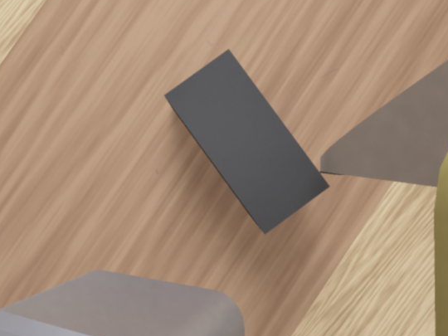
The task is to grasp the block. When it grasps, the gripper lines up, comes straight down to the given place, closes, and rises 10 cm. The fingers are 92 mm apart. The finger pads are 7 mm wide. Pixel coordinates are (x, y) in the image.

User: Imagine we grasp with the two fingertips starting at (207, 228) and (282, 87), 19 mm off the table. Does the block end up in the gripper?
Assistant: Yes.
